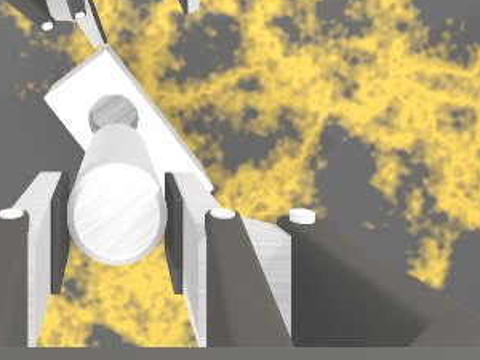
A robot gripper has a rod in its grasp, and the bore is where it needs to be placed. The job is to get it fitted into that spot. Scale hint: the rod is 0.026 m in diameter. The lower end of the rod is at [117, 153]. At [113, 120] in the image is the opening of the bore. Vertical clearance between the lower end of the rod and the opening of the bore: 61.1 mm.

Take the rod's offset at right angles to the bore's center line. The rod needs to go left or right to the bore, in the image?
Left
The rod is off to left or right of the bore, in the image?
Right
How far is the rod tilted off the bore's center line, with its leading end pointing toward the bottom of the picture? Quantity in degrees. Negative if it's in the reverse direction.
7
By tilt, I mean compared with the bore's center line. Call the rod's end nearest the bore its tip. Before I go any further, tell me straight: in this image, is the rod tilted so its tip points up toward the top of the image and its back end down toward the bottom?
No
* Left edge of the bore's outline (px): [88, 120]
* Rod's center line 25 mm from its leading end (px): [117, 163]
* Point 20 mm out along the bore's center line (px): [113, 128]
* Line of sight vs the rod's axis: 9 degrees
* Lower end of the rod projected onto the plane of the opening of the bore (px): [116, 122]
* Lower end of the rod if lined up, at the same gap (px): [113, 150]
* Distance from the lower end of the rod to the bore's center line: 1.8 mm
